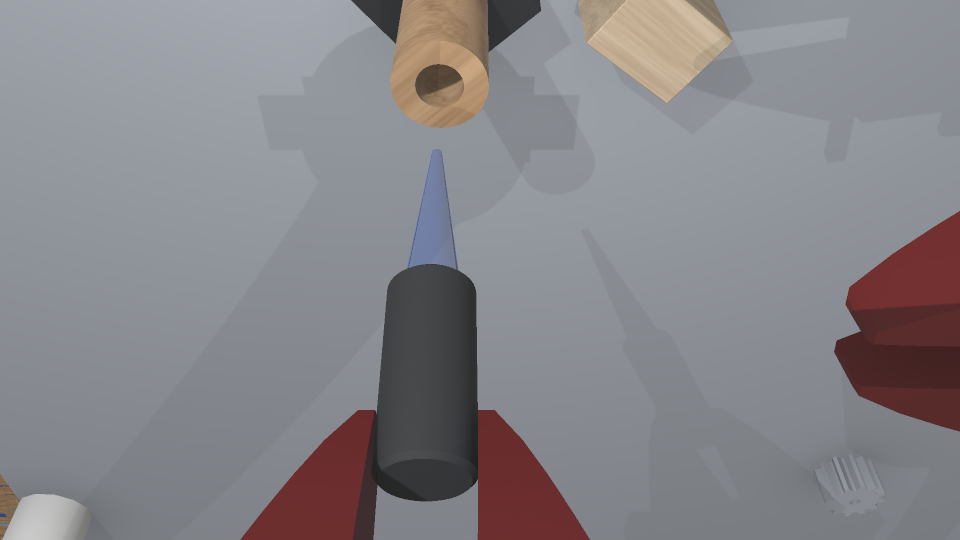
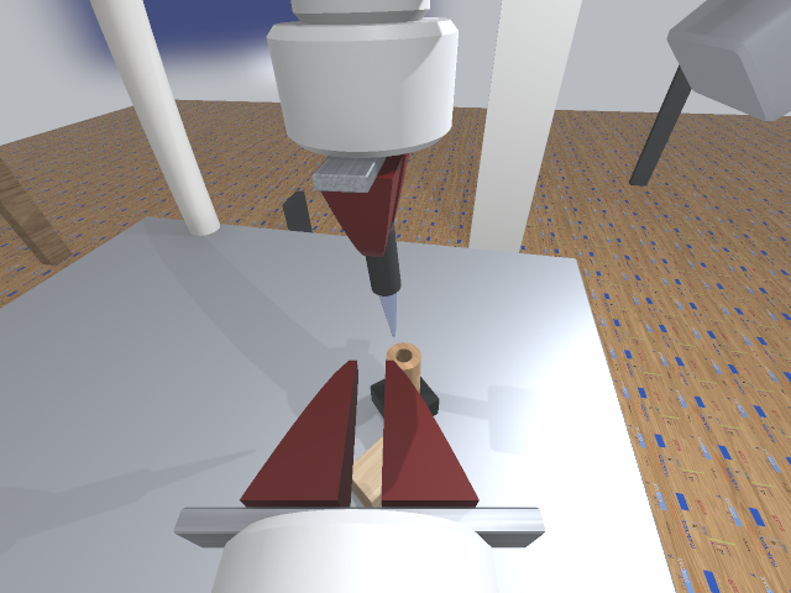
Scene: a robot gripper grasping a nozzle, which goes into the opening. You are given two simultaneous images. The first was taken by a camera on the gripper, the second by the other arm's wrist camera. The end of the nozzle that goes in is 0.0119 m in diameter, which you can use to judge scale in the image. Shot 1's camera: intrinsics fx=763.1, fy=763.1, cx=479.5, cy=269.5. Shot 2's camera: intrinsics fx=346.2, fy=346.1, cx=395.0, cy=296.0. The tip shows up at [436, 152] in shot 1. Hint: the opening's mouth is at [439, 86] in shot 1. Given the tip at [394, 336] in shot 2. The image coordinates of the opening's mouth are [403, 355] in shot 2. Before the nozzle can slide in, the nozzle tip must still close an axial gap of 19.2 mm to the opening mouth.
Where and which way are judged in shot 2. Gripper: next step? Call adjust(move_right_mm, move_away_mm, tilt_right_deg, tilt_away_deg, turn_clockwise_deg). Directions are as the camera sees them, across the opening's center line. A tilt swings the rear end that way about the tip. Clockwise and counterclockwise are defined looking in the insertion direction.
adjust(6.5, -1.3, 5, 0, 0)
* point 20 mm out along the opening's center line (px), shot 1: [436, 131]
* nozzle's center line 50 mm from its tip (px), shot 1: [430, 318]
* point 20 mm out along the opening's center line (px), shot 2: [403, 336]
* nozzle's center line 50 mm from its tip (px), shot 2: [385, 278]
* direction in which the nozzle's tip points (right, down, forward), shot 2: [0.10, 0.75, 0.65]
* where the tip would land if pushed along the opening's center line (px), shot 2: [394, 354]
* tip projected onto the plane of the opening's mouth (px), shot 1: [439, 108]
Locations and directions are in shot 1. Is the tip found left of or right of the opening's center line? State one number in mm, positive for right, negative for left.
0
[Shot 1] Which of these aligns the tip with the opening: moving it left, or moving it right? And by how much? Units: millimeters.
0 mm
